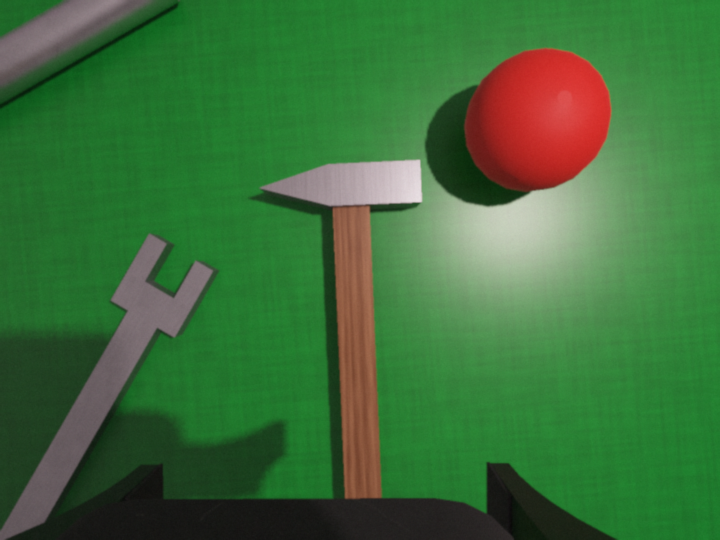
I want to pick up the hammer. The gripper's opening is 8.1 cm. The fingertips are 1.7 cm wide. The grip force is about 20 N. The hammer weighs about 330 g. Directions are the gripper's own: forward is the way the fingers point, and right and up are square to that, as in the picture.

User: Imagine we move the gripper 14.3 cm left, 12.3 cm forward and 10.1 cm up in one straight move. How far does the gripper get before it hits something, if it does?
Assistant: All the way
